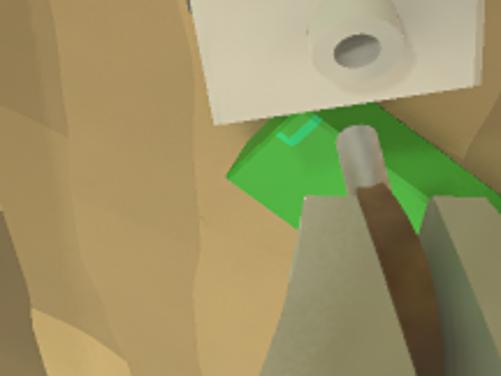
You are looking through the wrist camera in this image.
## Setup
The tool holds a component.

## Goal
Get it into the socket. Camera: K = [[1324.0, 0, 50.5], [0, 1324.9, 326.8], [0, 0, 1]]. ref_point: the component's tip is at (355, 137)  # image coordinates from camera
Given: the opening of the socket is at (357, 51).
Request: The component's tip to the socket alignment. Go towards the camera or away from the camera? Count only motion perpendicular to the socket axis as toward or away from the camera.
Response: Towards
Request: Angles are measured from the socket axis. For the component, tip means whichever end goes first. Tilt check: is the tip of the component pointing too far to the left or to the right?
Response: left
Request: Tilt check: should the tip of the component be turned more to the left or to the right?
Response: right
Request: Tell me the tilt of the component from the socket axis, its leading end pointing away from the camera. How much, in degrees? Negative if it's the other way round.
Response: -3
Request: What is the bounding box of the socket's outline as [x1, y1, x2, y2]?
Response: [333, 34, 381, 68]
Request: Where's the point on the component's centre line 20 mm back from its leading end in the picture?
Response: (397, 306)
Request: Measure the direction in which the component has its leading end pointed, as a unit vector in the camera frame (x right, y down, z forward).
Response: [-0.07, -0.85, 0.52]
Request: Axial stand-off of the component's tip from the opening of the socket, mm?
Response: 6.8 mm
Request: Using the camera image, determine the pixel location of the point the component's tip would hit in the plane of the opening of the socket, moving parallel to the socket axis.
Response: (348, 87)
